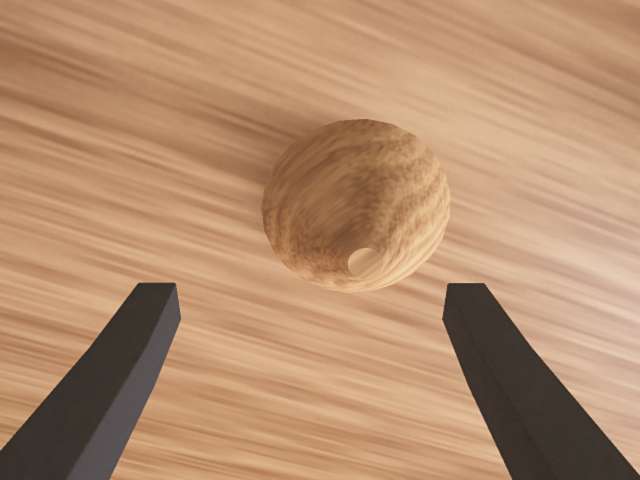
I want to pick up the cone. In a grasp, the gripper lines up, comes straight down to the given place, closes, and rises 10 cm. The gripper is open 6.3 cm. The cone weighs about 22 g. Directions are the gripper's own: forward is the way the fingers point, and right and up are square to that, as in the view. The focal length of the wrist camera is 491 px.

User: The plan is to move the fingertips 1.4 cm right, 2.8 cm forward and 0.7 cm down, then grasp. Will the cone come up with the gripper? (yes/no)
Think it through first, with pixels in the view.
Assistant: Open fingertips: [252, 267] and [464, 268]
Their height above the table: 1.9 cm
Way in: clear.
The fingers overlap it by 1.3 cm from their tips.
They meet a corner or a slope.
That's too steep for friction to hold.
Answer: no

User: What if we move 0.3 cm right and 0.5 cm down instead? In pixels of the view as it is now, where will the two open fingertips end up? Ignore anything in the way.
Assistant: [193, 320] and [453, 320]

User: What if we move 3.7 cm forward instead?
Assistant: [208, 232] and [415, 233]
